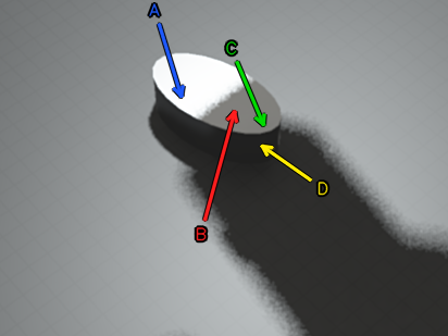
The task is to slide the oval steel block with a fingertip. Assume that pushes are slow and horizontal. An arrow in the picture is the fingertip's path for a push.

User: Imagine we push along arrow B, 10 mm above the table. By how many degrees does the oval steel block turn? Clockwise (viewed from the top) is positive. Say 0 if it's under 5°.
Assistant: -51
